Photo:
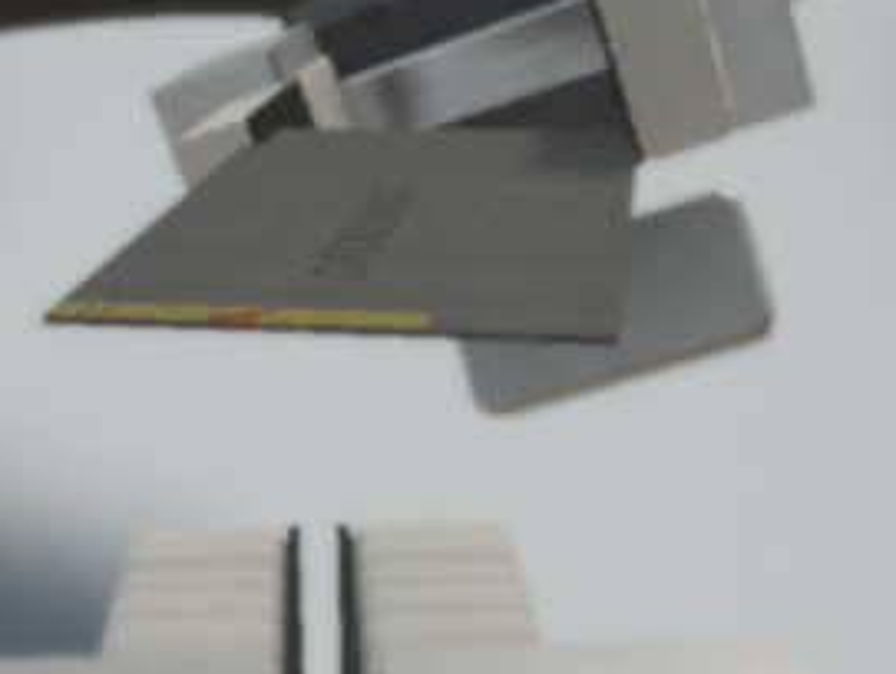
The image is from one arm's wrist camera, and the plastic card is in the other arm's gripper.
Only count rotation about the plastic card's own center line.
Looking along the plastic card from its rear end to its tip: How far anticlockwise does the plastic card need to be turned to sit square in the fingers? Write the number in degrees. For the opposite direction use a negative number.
-19
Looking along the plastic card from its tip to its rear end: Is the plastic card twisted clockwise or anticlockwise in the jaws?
clockwise
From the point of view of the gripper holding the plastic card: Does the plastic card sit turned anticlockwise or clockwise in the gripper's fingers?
anticlockwise
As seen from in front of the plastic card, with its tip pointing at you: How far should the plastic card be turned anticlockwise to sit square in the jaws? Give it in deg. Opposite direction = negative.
19
